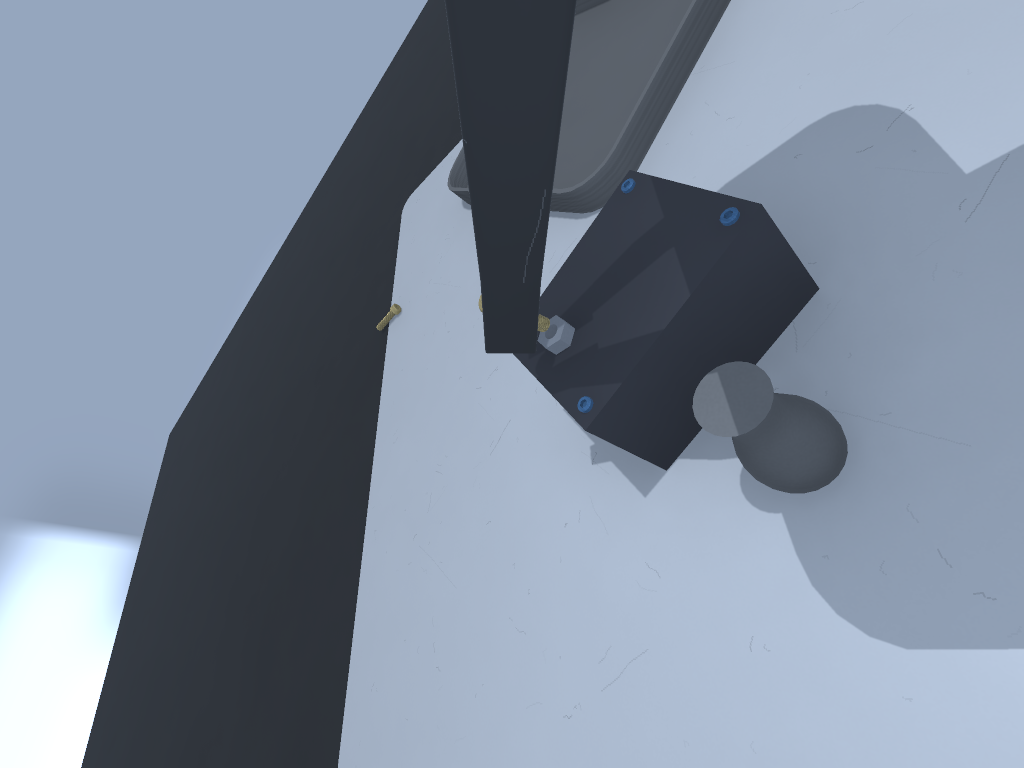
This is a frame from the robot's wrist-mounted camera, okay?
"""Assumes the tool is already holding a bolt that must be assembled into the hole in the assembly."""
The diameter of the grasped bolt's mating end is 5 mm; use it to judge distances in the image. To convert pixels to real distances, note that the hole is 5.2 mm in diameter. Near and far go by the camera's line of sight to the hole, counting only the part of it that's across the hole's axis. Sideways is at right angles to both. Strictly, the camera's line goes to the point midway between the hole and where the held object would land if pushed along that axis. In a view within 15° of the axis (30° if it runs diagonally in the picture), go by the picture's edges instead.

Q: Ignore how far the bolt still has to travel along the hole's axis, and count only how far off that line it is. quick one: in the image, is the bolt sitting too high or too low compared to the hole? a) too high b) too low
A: a

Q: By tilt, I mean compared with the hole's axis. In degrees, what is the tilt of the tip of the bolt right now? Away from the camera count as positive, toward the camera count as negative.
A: +8°

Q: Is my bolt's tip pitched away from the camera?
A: Yes.

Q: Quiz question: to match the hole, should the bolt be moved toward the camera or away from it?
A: Toward it

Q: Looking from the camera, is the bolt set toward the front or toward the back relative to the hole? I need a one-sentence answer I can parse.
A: It is set toward the back.

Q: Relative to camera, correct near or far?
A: Near
